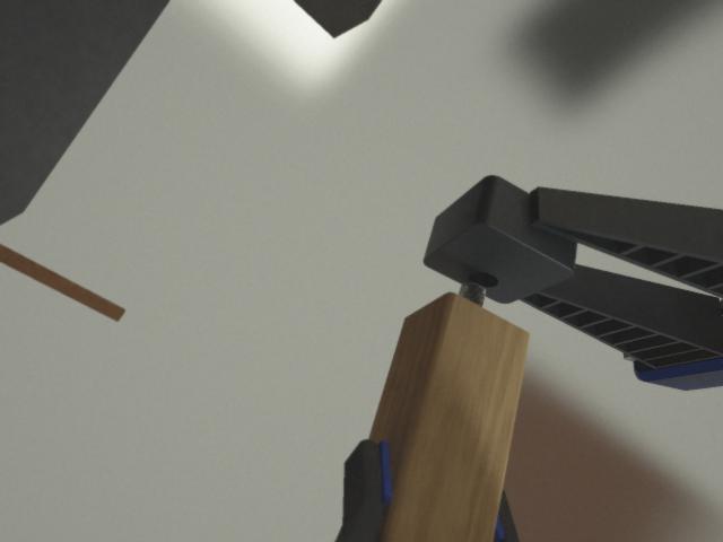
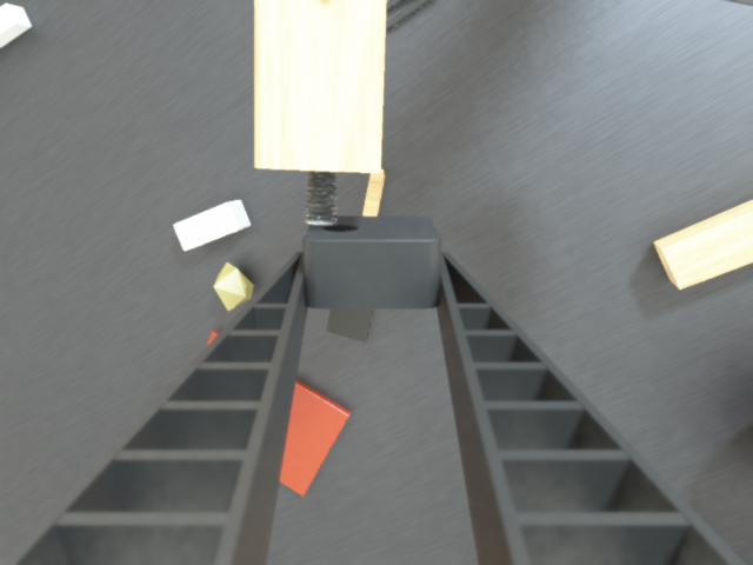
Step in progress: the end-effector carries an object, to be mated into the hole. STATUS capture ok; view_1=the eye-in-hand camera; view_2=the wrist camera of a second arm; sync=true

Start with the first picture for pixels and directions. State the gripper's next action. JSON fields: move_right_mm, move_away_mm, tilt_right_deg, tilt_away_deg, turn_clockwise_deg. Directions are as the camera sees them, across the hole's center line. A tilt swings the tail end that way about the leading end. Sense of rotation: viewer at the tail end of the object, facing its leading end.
{"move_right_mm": 2.3, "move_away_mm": -4.2, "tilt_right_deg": 1, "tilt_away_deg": 3, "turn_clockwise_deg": 0}
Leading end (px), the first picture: (473, 288)
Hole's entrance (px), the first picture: (483, 279)
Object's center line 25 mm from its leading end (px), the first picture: (455, 362)
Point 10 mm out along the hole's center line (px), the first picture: (476, 309)
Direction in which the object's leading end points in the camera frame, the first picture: [0.31, -0.82, 0.48]
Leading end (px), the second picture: (321, 222)
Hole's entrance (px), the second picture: (340, 228)
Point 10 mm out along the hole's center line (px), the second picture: (340, 187)
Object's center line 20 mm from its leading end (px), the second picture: (322, 138)
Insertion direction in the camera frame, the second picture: [0.00, 0.96, 0.28]
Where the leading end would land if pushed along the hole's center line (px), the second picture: (321, 228)
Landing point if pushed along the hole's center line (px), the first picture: (474, 284)
